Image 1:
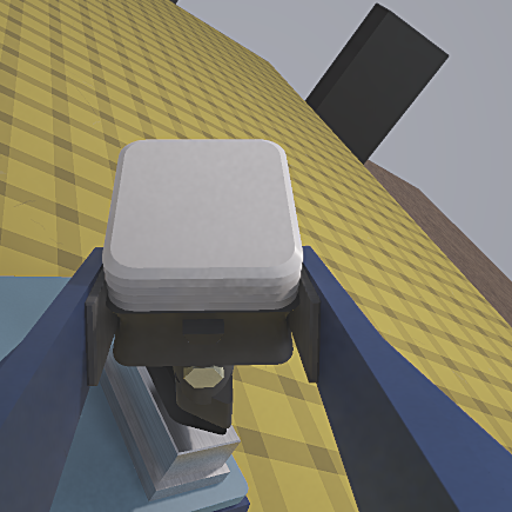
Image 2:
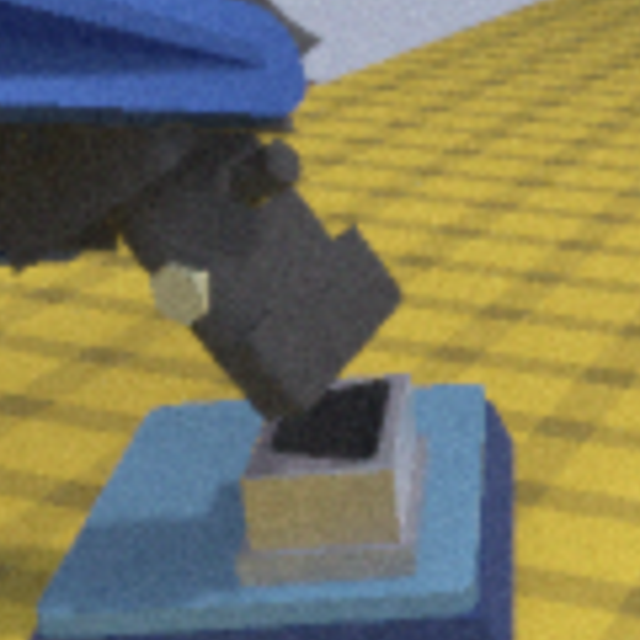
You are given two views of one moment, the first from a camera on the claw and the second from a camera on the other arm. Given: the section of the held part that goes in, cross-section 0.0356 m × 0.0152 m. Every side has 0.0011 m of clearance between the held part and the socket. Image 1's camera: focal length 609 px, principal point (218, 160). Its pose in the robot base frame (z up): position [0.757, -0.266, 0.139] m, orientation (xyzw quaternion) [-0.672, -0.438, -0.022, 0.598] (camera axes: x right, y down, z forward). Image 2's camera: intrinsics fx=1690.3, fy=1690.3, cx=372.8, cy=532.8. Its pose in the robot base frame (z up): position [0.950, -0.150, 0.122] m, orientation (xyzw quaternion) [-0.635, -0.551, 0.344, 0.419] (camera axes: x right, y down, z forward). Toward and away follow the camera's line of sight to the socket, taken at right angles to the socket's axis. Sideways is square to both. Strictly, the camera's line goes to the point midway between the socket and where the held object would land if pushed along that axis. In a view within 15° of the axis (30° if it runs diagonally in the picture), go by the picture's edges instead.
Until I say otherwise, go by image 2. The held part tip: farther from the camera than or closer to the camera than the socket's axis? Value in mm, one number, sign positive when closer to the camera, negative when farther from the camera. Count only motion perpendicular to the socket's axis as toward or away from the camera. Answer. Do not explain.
+4.7

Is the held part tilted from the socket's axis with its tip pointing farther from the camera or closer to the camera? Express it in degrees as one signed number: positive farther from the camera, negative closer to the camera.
-5.7

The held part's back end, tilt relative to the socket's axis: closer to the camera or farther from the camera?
farther

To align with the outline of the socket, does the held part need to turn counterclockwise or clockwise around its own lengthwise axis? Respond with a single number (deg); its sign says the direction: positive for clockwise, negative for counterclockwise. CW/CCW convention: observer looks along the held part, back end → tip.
-26.8

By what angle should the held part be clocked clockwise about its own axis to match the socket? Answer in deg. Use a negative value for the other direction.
-26.8

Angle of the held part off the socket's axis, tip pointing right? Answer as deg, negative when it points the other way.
+29.4

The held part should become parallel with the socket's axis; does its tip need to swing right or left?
left
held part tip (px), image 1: (203, 372)
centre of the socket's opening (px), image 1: (178, 383)
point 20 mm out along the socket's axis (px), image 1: (208, 337)
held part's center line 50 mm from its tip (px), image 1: (203, 256)
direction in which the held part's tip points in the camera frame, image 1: [-0.01, 0.78, 0.63]
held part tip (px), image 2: (327, 369)
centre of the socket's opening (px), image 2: (330, 421)
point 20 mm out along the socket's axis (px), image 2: (316, 300)
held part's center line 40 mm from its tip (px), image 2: (168, 155)
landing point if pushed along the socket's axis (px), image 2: (335, 430)
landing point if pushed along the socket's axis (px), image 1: (188, 395)

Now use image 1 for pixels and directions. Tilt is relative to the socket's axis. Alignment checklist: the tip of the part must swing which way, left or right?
left

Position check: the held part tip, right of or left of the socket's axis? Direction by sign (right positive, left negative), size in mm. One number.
+4.4

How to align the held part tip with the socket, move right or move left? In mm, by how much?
left, 4.4 mm
